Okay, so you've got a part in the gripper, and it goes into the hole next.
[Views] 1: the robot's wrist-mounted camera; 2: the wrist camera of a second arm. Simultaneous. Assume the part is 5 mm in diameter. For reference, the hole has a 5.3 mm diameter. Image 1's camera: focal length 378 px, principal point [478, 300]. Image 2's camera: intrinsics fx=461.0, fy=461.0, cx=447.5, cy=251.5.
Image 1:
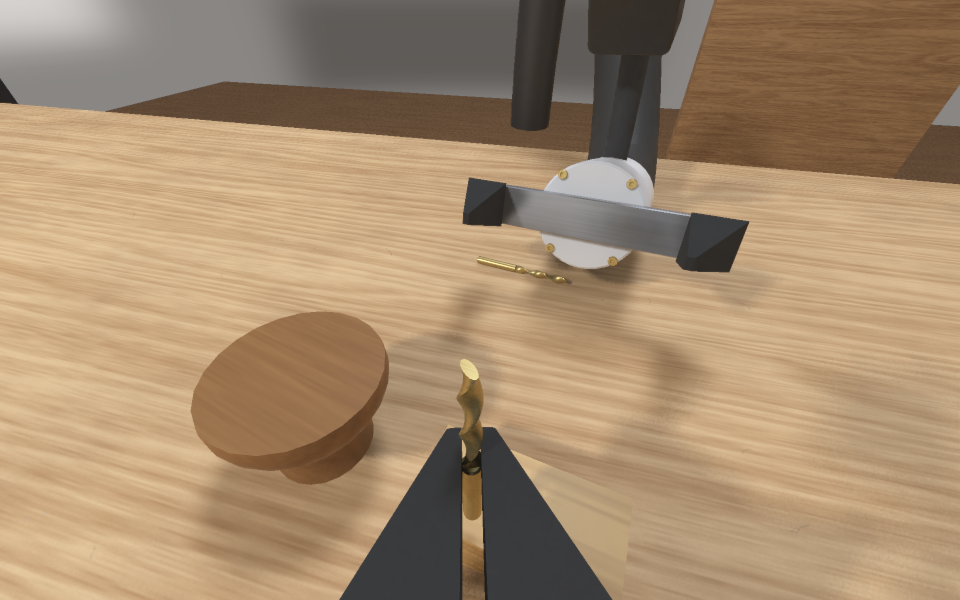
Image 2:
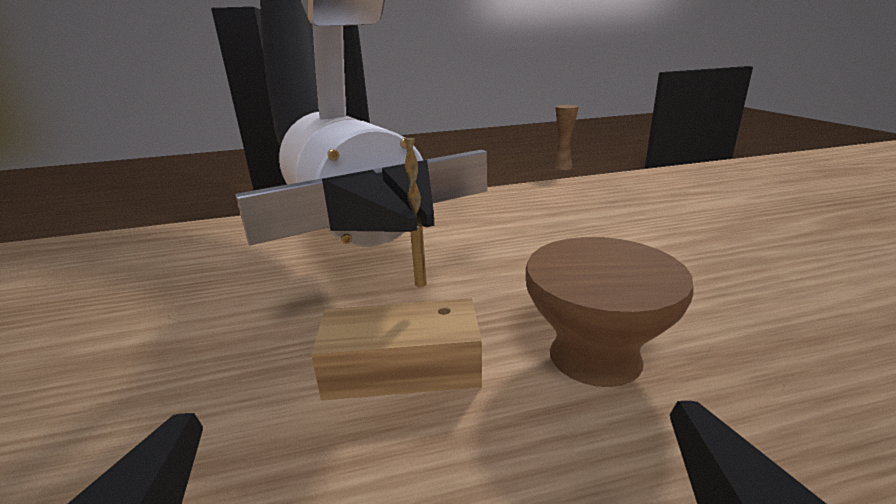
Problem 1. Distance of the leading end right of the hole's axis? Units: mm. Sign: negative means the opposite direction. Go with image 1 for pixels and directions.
5.7

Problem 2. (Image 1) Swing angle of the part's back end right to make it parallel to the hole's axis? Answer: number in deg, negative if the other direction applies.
0

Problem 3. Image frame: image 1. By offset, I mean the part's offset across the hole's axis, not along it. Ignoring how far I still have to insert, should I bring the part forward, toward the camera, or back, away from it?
I should bring it back.

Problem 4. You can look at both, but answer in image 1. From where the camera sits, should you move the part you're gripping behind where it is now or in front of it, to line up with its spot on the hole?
Behind

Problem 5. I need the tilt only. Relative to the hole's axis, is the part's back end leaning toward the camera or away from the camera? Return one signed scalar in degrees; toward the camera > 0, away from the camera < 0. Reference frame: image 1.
1

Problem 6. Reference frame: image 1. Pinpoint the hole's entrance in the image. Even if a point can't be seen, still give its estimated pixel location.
[451, 500]

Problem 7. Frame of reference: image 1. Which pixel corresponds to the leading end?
[472, 511]

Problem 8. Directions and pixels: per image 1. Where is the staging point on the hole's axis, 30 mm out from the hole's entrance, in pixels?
[446, 449]

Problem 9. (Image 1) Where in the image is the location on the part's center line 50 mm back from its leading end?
[470, 405]

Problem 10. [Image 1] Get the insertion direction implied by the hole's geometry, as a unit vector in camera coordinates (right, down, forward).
[0.00, 0.77, 0.64]

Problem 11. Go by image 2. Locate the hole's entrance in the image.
[443, 310]

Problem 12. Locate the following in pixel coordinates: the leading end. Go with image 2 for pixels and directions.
[420, 285]

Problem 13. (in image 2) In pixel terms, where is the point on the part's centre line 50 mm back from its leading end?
[411, 167]

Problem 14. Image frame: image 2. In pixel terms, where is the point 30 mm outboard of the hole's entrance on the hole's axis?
[440, 246]

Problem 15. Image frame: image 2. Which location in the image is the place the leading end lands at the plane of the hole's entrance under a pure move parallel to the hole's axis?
[422, 306]

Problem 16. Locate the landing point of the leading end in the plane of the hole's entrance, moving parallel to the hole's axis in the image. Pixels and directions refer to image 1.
[472, 526]
